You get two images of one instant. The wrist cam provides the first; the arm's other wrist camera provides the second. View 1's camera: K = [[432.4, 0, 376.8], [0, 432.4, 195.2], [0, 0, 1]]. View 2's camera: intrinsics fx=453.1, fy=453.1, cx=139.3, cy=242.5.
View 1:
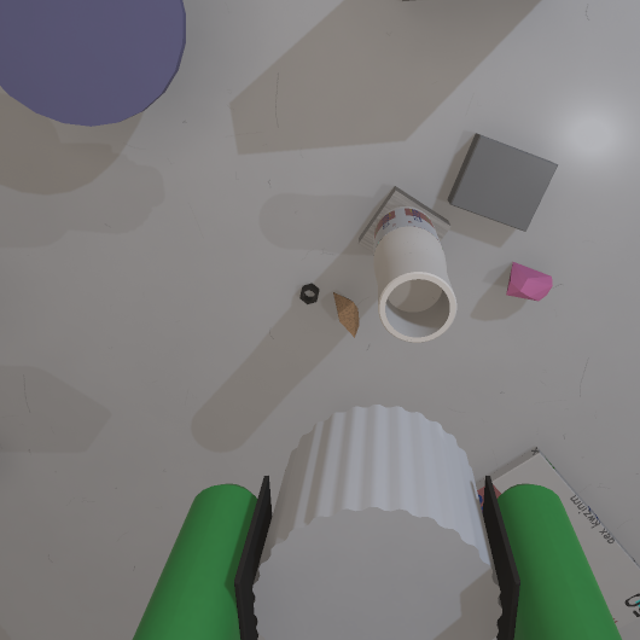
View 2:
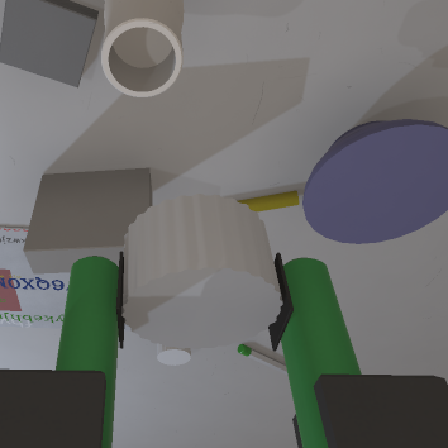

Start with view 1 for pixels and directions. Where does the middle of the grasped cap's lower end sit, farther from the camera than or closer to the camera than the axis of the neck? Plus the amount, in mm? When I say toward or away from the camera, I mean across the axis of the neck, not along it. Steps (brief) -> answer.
View 1: leading end at (378, 487), neck at (417, 308)
View 2: leading end at (194, 243), neck at (142, 61)
Let g be the gap along the axis, d the offset away from view 1's camera, and s the offset to the right in view 1
s ≈ -13.1 mm
In view 1 it looks 29.0 mm out along the axis: 0.5 g + 0.86 d + 0.07 s = 29.0
In view 2 it looks 39.8 mm out along the axis: 0.45 g - 0.89 d + 0.13 s = 39.8
Solving: g = 74.9 mm, d = -8.8 mm
=> 8.8 mm closer
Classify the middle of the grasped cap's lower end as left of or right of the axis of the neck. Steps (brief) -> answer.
Leading end at (378, 487), neck at (417, 308)
Gap along the axis ≈ 75.5 mm
Pushed straight on, it lands at (378, 289)
Its miss has a component of 37.5 px left
Scale that way ≈ 2.87 px/mm
Offset = 37.5 / 2.87 = 13.1 mm
=> Left
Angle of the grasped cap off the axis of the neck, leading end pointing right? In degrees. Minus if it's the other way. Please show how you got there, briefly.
Leading end at (378, 487)
10 mm back along its center line: (377, 543)
If it were straight, that would be at (379, 546)
The difference has a component of 1.2 px left
At about 6.46 px/mm, that's 1.2 / 6.46 = 0.2 mm
Its rear end leans asin(0.2 / 10) = 1° that way, so its leading end points right
=> +1
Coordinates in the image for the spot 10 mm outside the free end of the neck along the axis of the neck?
(420, 324)
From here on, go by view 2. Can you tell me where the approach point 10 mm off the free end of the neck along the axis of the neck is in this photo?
(141, 76)
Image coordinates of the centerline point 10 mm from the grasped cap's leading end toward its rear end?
(197, 278)
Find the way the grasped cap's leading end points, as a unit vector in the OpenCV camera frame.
[0.00, -0.78, 0.63]
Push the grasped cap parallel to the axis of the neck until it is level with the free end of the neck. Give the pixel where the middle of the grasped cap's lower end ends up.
(181, 82)
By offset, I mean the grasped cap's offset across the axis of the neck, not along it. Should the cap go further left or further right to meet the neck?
left
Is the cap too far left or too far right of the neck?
right
